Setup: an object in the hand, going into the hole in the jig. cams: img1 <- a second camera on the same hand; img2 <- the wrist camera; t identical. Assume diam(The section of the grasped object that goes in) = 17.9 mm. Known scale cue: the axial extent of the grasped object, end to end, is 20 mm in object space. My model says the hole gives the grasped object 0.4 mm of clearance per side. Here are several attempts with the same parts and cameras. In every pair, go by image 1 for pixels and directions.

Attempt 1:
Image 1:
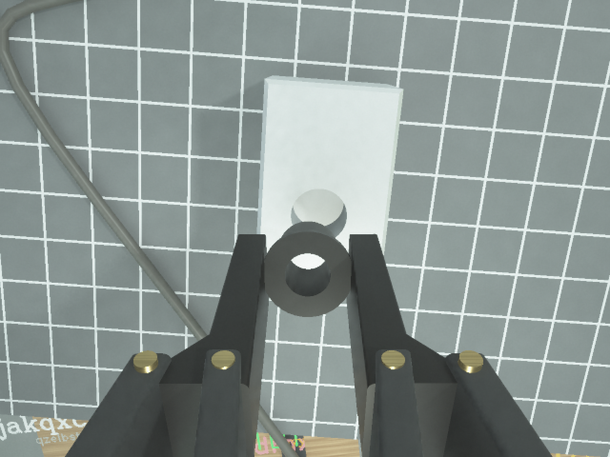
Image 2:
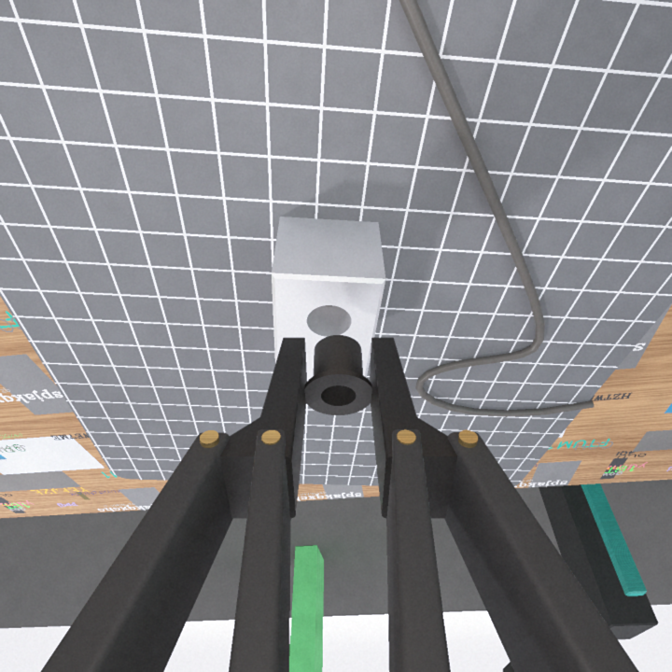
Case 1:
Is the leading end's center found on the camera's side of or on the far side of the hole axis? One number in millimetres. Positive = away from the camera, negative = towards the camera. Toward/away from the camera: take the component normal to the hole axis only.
4.7
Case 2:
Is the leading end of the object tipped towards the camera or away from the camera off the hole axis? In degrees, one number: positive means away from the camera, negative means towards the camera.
0
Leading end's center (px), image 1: [308, 249]
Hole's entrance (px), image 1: [318, 216]
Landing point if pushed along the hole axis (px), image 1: [308, 229]
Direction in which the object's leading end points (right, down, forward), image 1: [0.01, -0.28, 0.96]
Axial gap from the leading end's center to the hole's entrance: 20.4 mm

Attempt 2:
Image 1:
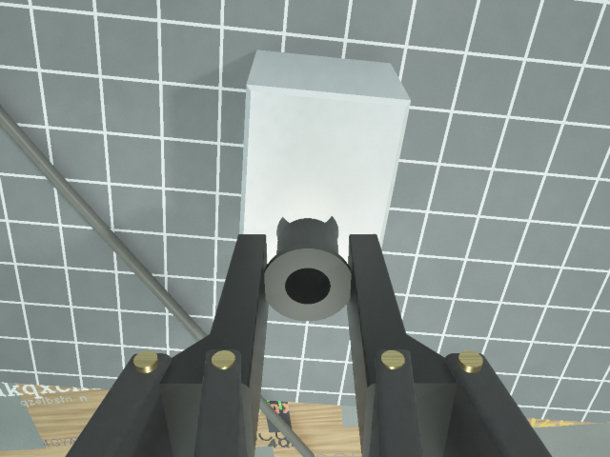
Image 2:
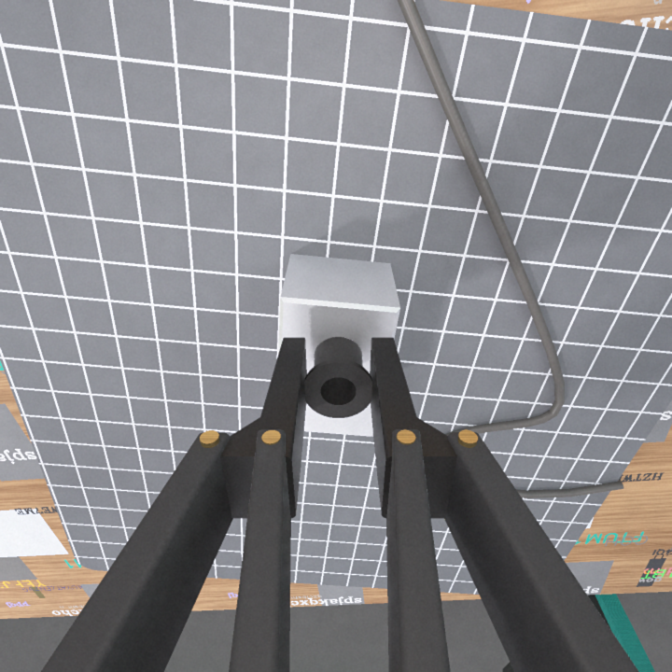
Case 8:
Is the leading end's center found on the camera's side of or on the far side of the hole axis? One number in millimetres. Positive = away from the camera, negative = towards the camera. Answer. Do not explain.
2.0
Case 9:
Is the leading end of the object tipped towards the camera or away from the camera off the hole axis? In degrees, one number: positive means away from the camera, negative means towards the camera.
-1
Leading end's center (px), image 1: [307, 243]
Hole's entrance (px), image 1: [307, 233]
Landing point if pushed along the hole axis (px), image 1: [307, 238]
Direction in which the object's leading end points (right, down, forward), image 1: [0.00, -0.52, 0.86]
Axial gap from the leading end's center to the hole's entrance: 2.9 mm
